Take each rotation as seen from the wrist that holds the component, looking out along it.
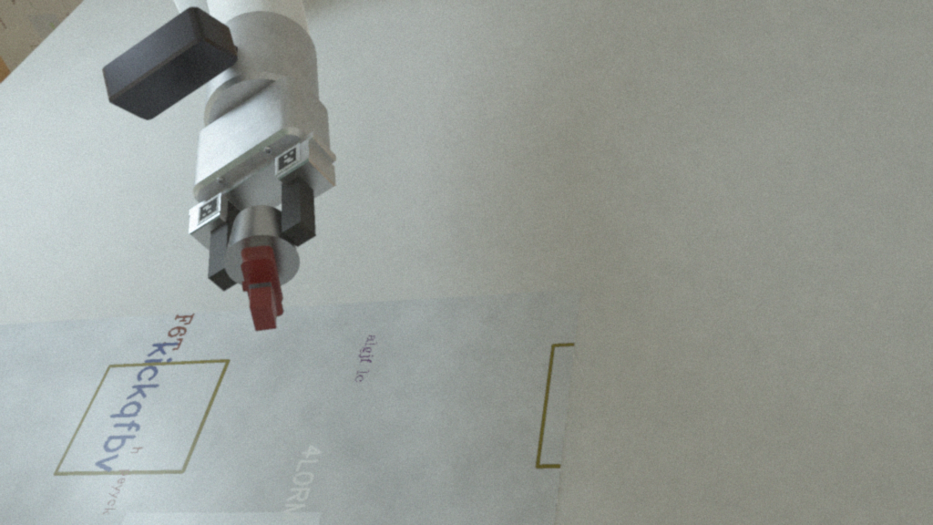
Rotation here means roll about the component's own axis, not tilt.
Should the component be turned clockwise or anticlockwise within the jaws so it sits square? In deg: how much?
30° clockwise

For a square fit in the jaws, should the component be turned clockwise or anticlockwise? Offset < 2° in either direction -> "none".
Clockwise
